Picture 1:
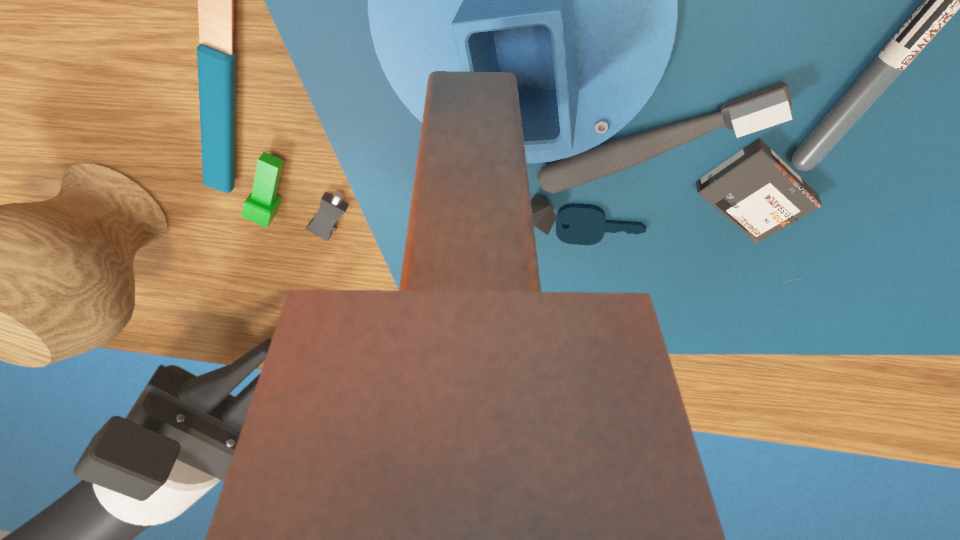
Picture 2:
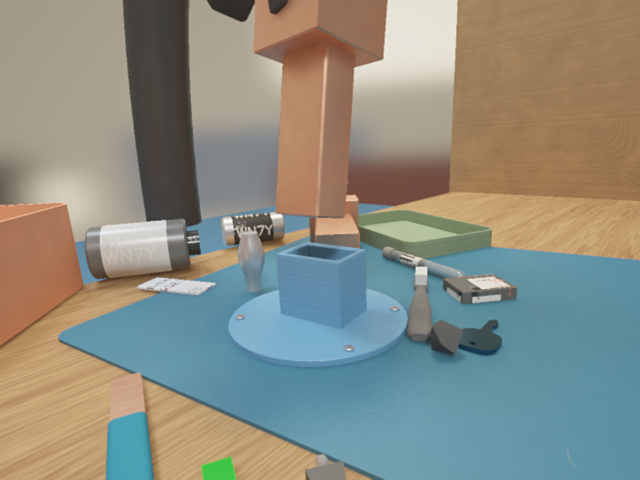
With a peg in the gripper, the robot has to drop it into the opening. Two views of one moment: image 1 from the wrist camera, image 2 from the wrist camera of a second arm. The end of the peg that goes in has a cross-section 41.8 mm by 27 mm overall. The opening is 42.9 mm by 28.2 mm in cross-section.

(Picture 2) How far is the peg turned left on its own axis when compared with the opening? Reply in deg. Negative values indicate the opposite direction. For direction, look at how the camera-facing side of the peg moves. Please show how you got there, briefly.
Across its tip, its midline runs from [295, 215] to [322, 216]
Matched to the opening, that would run from [298, 216] to [320, 216]
So it's rolled about 12° left
So: 12
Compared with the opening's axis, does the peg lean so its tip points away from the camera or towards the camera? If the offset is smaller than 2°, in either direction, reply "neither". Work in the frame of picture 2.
towards
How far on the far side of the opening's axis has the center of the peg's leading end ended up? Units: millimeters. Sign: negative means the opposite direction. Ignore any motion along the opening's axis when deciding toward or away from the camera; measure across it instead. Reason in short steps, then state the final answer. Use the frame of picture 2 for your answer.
Picture 2: tip at [309, 216], opening at [321, 251]
Picture 1: tip at [472, 131], opening at [515, 90]
Let g be the gap along the axis, d the offset away from picture 2's camera, and s the offset to the right in picture 2
s ≈ -6.7 mm
In picture 2 it looks 23.4 mm out along the axis: 0.97 g + 0.26 d = 23.4
In picture 1 it looks 16.0 mm out along the axis: 0.48 g - 0.74 d + 0.47 s = 16.0
Solving: g = 26.5 mm, d = -8.7 mm
So: -8.7
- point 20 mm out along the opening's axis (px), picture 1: [508, 120]
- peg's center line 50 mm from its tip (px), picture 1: [470, 228]
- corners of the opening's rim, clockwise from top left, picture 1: [465, 34], [549, 25], [560, 140], [487, 145]
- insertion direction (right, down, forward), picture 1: [0.17, -0.71, 0.69]
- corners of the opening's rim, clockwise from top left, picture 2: [284, 252], [308, 243], [357, 250], [336, 260]
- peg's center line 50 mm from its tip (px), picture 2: [313, 139]
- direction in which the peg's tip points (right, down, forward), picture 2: [-0.06, 0.99, 0.11]
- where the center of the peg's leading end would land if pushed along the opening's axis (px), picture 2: [311, 255]
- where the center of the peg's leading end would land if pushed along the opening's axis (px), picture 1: [485, 92]
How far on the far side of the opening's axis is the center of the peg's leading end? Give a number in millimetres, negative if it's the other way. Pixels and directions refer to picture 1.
4.2
